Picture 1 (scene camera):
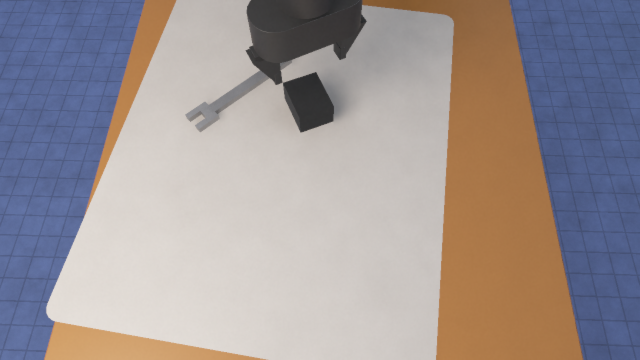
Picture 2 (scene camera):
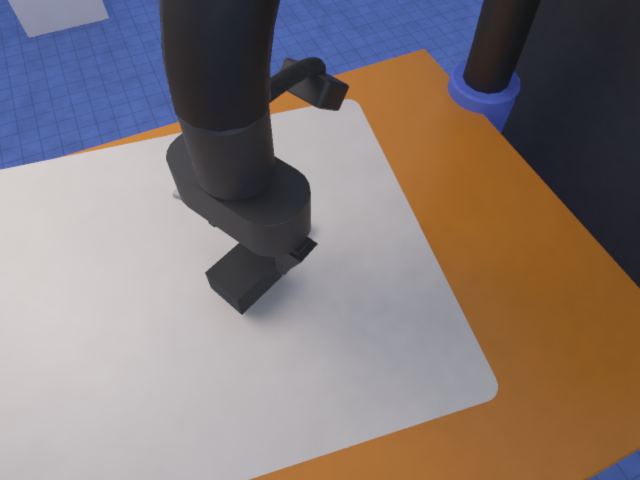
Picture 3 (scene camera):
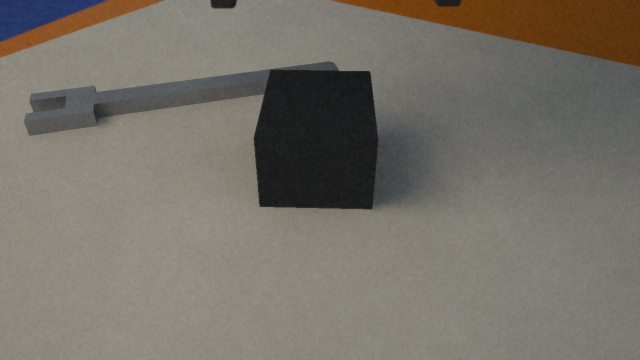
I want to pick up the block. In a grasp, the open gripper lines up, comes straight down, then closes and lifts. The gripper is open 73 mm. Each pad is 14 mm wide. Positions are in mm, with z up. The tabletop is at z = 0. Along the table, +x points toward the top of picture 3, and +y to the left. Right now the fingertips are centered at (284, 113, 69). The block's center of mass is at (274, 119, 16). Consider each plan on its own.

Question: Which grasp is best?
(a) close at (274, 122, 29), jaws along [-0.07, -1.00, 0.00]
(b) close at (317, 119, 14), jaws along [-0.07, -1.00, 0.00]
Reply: (a)

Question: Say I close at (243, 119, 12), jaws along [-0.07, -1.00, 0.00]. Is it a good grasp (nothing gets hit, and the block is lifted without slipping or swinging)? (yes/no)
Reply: yes

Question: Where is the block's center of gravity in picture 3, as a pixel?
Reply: (318, 135)

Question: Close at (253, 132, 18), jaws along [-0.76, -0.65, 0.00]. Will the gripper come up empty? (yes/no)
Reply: yes
